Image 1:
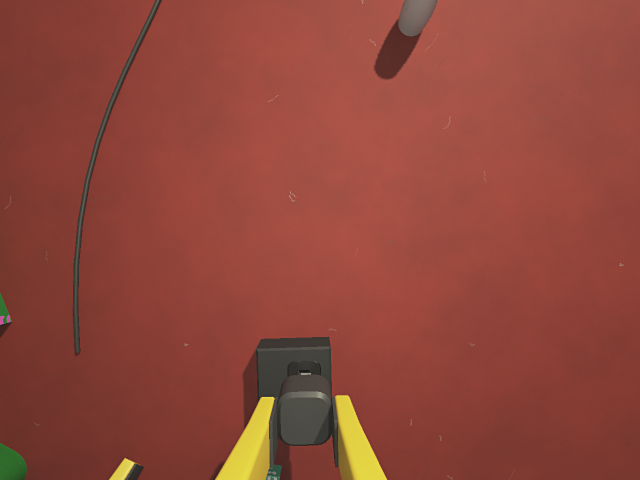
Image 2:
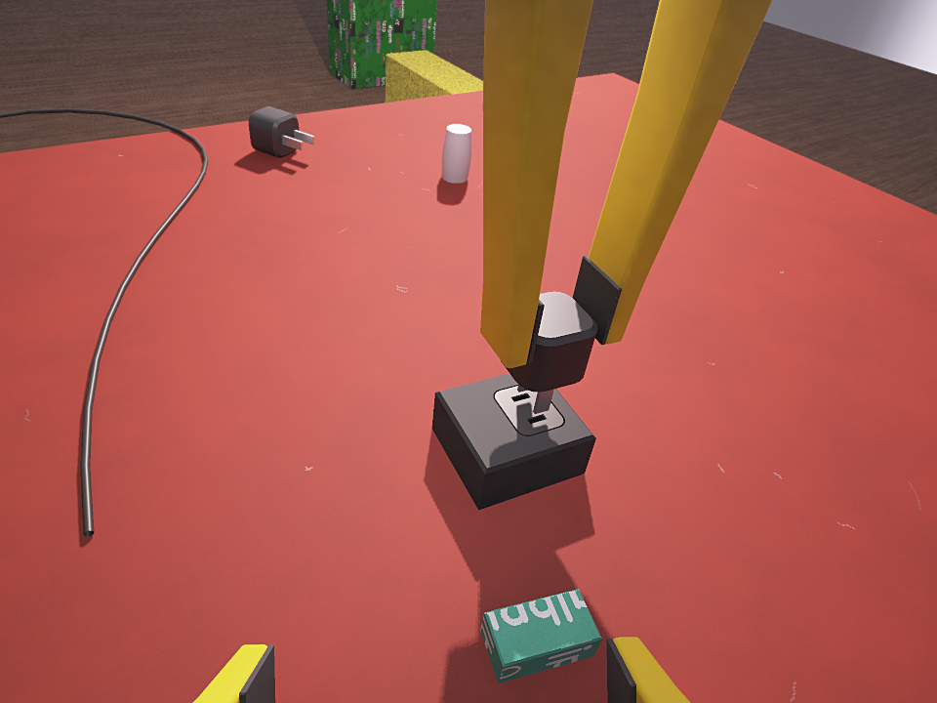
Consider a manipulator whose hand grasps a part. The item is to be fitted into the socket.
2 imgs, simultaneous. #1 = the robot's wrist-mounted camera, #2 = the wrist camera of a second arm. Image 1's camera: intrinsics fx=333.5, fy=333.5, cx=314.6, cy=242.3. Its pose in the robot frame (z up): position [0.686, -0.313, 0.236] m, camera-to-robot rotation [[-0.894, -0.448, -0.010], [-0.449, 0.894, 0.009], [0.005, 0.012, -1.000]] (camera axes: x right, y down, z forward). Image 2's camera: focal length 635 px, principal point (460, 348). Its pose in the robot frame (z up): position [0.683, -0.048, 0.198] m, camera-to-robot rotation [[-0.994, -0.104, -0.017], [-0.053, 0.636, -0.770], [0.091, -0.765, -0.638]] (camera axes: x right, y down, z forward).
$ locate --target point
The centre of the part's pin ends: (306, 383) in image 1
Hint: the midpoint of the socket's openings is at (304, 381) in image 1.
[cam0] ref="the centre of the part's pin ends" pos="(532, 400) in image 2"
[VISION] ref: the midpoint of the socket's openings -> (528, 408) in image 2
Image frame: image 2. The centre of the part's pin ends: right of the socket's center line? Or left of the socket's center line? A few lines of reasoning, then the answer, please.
Tip at (532, 400), socket at (528, 408)
Gap along the axis ≈ 3.5 mm
Pushed straight in, it lands at (531, 406)
Its miss has a component of 2.3 px right
Scale that way ≈ 2.55 px/mm
Offset = 2.3 / 2.55 = 0.9 mm
Answer: Right

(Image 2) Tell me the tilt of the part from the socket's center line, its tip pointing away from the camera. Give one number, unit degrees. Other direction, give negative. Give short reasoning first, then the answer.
If it were straight, the part would be seen about 47° from end-on
It's seen about 47° from end-on
Its rear end leans 47 - 47 = 0°
Answer: 0

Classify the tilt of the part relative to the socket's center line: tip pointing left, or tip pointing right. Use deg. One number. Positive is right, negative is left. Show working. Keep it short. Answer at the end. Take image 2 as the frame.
Tip at (532, 400)
30 mm back along its center line: (546, 341)
If it were straight, that would be at (546, 341)
The difference has a component of 0.0 px right
At about 2.78 px/mm, that's 0.0 / 2.78 = 0.0 mm
Its rear end leans asin(0.0 / 30) = 0° that way
Answer: 0

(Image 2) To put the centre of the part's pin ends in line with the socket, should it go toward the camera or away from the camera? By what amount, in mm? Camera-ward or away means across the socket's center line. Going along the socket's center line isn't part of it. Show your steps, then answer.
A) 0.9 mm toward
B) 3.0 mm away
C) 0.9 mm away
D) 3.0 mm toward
Image 2: tip at (532, 400), socket at (528, 408)
Image 1: tip at (306, 383), socket at (304, 381)
Let g be the gap along the axis, d the offset away from image 2's camera, and s the offset to the right in image 2
s ≈ 0.9 mm
In image 2 it looks 3.1 mm out along the axis: 0.72 g + 0.69 d = 3.1
In image 1 it looks 1.1 mm out along the axis: 0.4 g - 0.76 d + 0.51 s = 1.1
Solving: g = 3.4 mm, d = 0.9 mm
Answer: A
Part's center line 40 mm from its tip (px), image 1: (304, 417)
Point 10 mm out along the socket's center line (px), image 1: (304, 388)
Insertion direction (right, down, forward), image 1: [0.00, -0.01, 1.00]
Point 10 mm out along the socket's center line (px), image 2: (532, 389)
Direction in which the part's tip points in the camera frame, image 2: [-0.09, 0.76, 0.64]
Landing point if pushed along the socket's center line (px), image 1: (306, 381)
